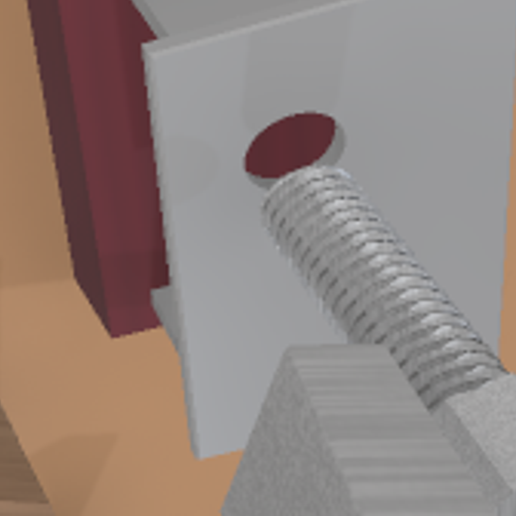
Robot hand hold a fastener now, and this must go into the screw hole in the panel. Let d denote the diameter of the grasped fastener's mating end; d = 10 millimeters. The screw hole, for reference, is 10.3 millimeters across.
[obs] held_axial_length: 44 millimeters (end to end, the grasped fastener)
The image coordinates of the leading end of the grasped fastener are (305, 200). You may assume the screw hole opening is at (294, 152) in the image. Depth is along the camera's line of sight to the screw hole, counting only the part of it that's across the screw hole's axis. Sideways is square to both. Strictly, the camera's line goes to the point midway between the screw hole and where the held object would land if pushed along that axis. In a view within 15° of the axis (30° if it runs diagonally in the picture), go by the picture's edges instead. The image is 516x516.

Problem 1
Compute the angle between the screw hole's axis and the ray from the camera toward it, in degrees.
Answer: 46 deg

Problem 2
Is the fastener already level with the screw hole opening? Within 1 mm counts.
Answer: No

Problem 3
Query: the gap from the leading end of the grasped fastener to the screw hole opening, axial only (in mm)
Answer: 5.5 mm

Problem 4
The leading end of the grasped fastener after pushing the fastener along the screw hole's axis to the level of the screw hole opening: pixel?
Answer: (281, 167)

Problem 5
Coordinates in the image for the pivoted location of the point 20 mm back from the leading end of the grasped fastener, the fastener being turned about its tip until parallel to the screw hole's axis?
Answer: (404, 340)

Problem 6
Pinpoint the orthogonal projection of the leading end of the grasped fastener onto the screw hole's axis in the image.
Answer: (318, 185)

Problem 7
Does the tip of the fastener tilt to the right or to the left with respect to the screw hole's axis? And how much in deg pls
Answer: Left, 1 deg

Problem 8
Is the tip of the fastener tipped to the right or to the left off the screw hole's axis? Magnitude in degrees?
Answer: Left, 1 deg

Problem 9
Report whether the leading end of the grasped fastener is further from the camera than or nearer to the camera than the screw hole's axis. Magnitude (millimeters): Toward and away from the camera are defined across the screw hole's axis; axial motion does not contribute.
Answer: Further, 0.9 mm

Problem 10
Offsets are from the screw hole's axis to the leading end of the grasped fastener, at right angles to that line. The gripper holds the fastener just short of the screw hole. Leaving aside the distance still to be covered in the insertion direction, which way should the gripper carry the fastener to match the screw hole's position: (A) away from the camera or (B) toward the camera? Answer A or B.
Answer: B
